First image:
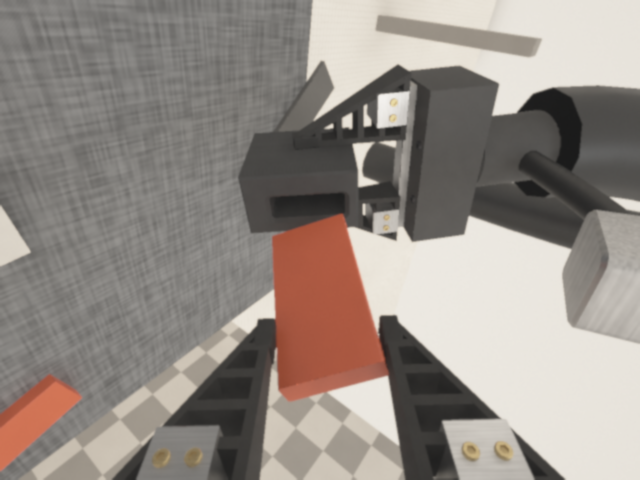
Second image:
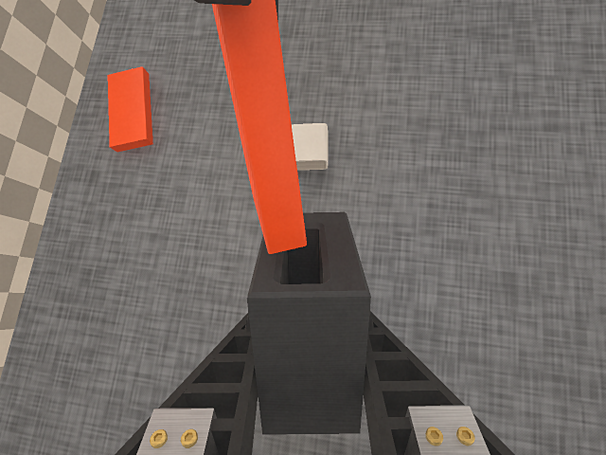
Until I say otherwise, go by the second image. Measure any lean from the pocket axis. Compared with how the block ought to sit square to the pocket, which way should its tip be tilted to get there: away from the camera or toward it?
Toward it

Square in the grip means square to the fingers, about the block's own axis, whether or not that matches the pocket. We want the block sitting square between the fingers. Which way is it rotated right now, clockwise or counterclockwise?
Right now it's rotated counterclockwise, by 15°.

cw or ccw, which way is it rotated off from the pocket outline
ccw

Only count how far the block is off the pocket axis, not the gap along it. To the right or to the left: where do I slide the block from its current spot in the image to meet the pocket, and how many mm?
To the right, 8 mm

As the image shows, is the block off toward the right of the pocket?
No

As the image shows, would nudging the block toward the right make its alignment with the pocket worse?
No

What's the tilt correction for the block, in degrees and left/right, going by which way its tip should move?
6° left
